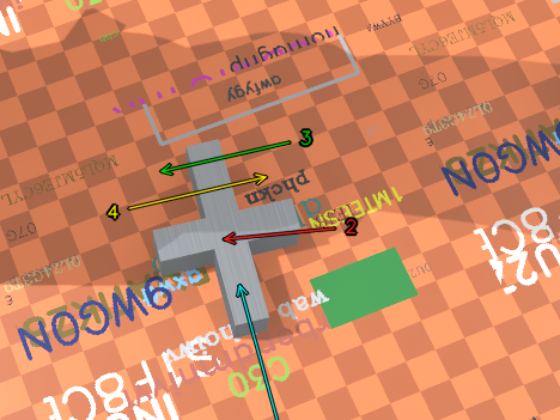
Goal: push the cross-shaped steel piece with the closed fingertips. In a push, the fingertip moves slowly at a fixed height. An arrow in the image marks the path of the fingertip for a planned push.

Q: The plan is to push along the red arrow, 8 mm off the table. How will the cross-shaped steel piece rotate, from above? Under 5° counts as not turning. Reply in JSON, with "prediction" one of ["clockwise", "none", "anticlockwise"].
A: {"prediction": "none"}
